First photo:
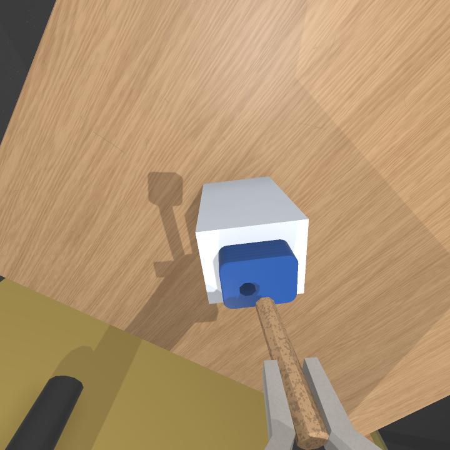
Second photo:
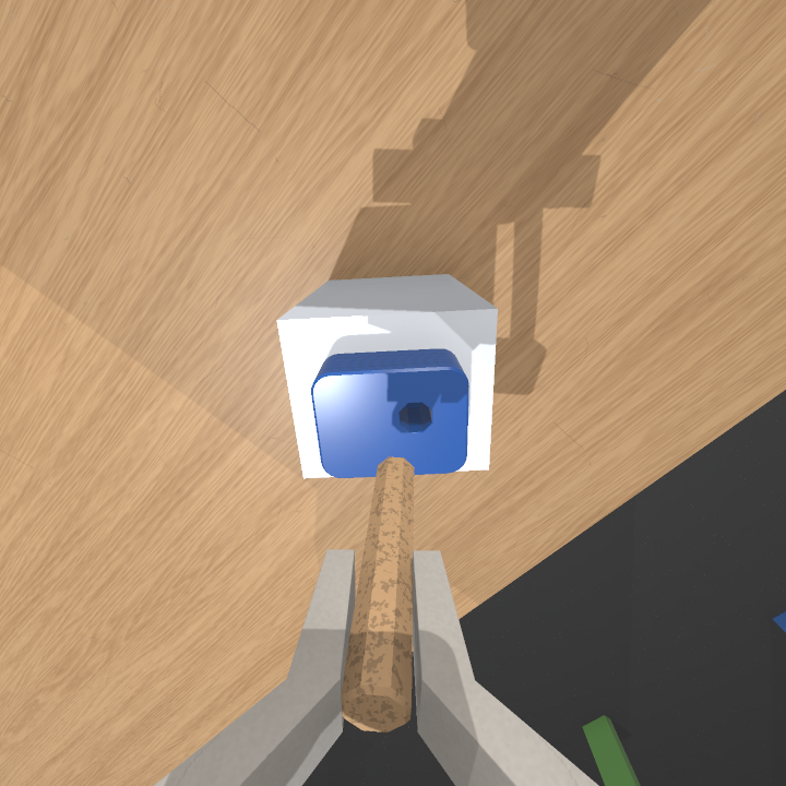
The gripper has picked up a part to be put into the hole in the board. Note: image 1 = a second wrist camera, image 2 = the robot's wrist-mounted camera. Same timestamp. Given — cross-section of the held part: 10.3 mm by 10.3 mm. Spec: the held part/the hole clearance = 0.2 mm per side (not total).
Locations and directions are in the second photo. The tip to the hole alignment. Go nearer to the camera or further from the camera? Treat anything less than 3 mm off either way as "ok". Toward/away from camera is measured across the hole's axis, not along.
Nearer
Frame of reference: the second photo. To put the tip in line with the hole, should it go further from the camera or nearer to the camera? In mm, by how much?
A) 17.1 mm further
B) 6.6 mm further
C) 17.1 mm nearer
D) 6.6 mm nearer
D
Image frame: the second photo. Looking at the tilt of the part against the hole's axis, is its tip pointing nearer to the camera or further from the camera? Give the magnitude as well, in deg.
0°
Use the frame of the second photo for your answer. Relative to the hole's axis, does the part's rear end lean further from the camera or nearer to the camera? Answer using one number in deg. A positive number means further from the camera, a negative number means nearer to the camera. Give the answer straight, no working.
0
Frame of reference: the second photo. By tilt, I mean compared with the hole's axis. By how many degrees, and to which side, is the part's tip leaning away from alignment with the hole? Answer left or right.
4 degrees, right
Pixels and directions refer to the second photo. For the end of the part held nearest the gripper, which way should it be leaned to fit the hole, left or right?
right
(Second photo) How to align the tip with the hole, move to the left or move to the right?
Right
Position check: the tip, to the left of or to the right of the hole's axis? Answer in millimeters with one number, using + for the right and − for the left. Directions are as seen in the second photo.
-7.3
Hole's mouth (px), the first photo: (247, 289)
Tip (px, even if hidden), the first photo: (264, 303)
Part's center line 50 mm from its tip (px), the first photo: (301, 406)
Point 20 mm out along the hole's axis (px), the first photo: (252, 313)
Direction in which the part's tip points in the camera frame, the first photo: [-0.11, -0.43, 0.90]
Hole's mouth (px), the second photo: (415, 417)
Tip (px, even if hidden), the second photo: (395, 471)
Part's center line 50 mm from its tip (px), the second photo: (380, 644)
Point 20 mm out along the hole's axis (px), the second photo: (420, 450)
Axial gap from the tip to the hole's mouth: 19.7 mm
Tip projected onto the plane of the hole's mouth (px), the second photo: (395, 437)
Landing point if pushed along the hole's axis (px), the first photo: (258, 280)
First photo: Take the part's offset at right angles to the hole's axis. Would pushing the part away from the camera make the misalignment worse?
No
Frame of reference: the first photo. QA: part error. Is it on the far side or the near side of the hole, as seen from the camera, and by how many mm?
Near side, 5.9 mm
